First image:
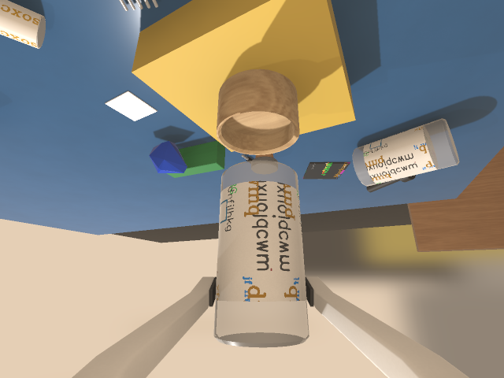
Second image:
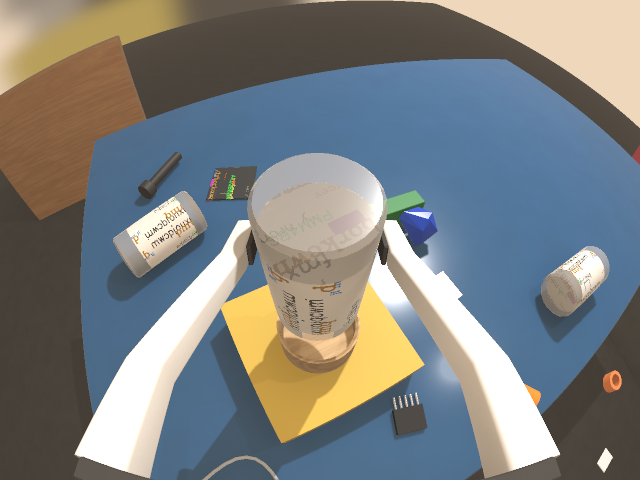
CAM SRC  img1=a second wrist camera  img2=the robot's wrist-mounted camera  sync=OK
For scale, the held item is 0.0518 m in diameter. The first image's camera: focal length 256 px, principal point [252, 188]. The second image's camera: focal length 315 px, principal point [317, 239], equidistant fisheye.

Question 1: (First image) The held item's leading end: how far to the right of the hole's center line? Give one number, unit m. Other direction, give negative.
+0.0009
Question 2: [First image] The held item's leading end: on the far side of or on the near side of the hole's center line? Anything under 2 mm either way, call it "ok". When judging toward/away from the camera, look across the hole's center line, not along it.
far side
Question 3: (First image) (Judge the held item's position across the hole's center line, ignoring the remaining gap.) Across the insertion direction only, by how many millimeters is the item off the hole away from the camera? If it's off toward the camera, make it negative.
+2.7 mm
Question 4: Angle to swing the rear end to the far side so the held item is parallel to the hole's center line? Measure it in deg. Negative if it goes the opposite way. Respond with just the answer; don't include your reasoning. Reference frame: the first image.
+2
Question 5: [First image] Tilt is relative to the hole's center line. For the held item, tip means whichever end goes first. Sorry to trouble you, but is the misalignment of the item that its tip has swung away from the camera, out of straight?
Yes
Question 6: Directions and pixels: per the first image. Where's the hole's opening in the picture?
[257, 135]
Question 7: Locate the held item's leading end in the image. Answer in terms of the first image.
[259, 176]
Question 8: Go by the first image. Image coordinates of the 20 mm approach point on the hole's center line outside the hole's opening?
[257, 161]
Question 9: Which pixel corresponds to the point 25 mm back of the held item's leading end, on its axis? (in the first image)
[259, 211]
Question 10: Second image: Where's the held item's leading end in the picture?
[317, 301]
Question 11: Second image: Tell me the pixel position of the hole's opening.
[318, 323]
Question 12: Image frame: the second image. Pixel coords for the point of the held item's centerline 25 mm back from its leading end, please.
[317, 284]
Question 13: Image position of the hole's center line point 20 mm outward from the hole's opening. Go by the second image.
[318, 312]
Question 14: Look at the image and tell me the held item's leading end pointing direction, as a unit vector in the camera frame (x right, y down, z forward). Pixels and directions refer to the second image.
[0.00, 0.56, 0.83]
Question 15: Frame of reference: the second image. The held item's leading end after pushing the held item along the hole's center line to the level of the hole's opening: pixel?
[317, 319]
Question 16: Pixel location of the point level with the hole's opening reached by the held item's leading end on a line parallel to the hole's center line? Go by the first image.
[259, 137]
